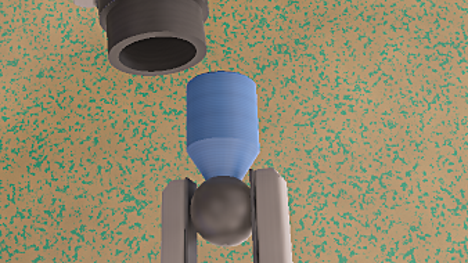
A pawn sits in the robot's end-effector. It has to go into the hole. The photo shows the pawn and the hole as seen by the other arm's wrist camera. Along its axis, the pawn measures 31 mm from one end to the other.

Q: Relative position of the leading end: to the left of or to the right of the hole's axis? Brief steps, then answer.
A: Leading end at (220, 85), hole at (157, 54)
Gap along the axis ≈ 8.2 mm
Pushed straight in, it lands at (215, 48)
Its miss has a component of 58.5 px to the right
Scale that way ≈ 4.89 px/mm
Offset = 58.5 / 4.89 = 12.0 mm
Final answer: right

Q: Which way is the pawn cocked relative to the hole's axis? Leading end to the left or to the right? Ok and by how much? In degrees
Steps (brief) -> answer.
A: Leading end at (220, 85)
30 mm back along its center line: (225, 241)
If it were straight, that would be at (243, 242)
The difference has a component of 17.7 px to the left
At about 5.69 px/mm, that's 17.7 / 5.69 = 3.1 mm
Its rear end leans asin(3.1 / 30) = 6° that way, so its leading end points to the right
Final answer: right, 6°

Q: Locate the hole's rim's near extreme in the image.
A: (154, 37)

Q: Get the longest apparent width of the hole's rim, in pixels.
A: 78 px

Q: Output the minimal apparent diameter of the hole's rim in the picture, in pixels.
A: 34 px

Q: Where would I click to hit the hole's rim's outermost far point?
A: (160, 71)

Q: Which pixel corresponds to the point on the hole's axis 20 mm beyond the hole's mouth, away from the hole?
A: (166, 149)

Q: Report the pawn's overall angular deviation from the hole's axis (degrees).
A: 6°
